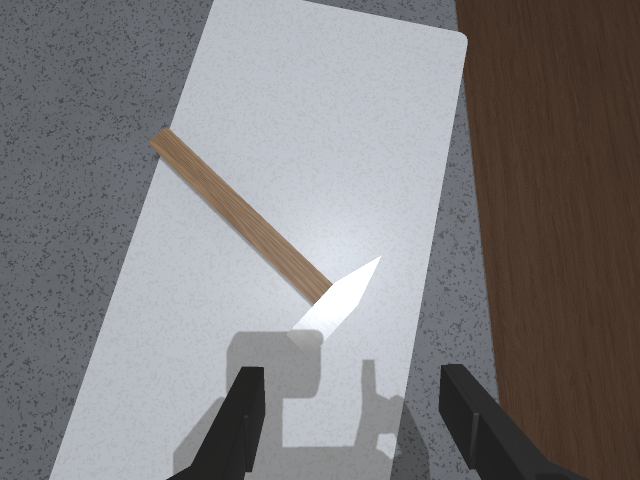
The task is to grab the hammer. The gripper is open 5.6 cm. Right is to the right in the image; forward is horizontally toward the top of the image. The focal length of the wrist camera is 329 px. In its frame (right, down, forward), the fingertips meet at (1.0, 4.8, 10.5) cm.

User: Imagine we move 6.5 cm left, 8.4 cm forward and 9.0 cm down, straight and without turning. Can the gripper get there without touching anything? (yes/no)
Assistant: yes

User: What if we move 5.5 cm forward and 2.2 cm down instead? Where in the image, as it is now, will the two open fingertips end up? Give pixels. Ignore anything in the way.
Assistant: (277, 235) and (412, 234)

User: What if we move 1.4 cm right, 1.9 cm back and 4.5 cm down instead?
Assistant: (311, 407) and (437, 406)

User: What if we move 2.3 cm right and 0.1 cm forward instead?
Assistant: (336, 384) and (510, 383)

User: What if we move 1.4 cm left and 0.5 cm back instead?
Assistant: (221, 408) and (397, 406)
